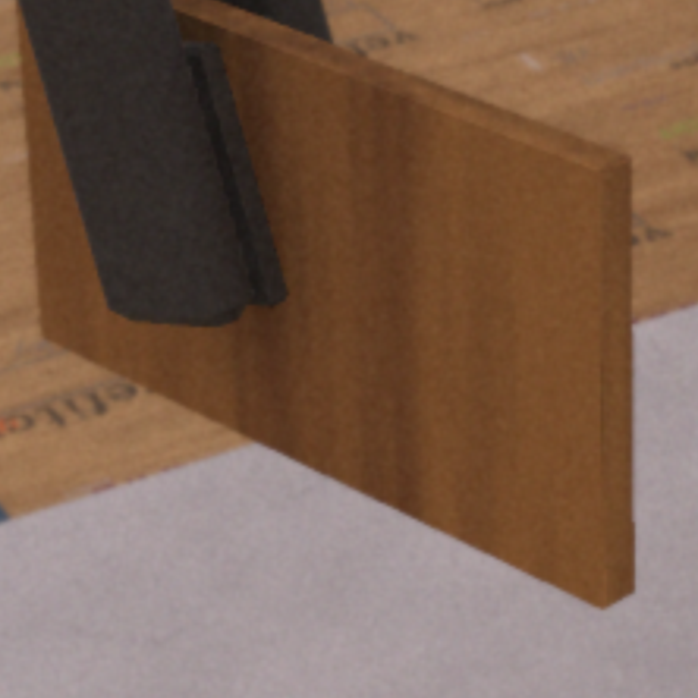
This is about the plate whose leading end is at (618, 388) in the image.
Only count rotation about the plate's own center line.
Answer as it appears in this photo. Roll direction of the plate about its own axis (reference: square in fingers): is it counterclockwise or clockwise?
Clockwise
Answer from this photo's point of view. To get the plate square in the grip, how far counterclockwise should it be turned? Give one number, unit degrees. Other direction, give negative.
3
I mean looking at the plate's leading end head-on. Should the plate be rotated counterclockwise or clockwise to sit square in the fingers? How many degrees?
Counterclockwise, 3°
